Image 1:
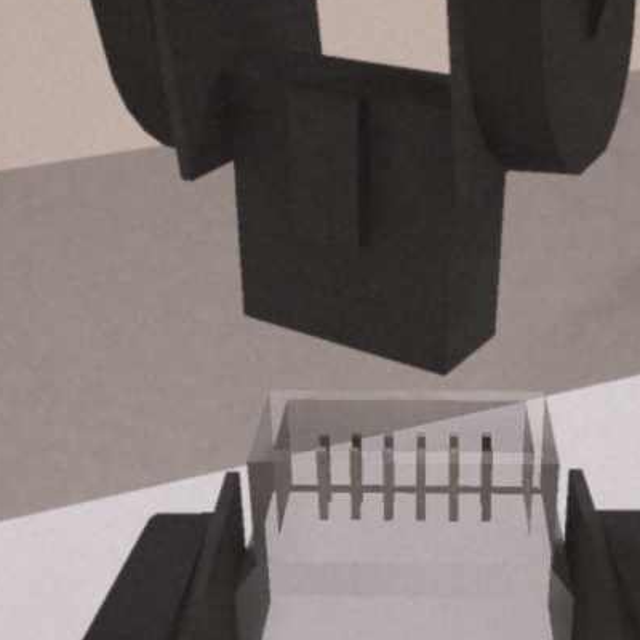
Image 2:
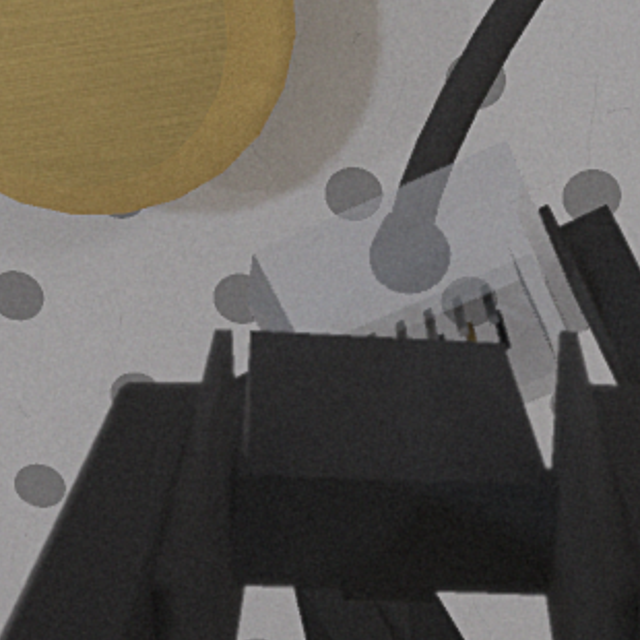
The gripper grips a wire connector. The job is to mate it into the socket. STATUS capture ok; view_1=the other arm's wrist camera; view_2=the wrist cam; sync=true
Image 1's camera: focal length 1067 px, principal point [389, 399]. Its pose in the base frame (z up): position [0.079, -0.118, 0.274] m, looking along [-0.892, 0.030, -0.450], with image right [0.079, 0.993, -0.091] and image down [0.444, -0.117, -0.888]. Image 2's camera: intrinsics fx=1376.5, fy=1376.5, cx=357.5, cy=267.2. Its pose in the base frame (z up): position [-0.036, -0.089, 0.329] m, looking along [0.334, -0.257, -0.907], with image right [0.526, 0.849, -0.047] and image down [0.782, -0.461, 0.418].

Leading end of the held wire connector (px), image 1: [367, 328]
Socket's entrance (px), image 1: [404, 424]
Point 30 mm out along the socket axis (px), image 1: [400, 1]
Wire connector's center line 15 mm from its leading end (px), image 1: [366, 133]
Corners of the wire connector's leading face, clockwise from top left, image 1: [243, 317], [301, 284], [495, 338], [445, 379]
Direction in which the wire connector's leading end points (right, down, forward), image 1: [-0.01, 0.87, 0.50]
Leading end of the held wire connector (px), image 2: [372, 380]
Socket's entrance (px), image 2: [426, 372]
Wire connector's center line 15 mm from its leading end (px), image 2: [390, 500]
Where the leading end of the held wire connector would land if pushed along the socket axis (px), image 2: [370, 343]
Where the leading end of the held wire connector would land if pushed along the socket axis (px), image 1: [369, 399]
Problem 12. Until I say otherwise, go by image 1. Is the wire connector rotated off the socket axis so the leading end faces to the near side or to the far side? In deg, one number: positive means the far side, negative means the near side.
4
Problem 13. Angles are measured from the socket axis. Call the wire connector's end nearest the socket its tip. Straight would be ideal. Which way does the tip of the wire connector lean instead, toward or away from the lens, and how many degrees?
Away from the lens, 4°
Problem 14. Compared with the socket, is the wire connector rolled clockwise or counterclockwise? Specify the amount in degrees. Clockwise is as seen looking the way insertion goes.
Clockwise, 30 degrees
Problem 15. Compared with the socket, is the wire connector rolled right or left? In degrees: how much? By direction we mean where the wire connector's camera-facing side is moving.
Left, 30 degrees
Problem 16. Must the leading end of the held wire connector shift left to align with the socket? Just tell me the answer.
No
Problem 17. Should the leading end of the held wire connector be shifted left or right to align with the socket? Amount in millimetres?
Right, 2.7 mm
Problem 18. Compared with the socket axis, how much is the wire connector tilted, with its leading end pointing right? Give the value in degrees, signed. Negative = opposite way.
-1
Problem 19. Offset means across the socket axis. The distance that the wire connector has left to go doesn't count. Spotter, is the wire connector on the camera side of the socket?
No
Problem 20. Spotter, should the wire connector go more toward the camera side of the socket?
Yes
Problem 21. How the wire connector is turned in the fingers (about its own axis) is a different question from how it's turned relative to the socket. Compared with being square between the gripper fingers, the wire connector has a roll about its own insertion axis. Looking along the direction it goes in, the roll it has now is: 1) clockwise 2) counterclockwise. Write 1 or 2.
1
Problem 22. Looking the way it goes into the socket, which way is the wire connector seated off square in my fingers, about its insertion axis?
Clockwise
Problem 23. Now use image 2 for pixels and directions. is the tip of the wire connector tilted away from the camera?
no
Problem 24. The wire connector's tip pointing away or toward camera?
toward
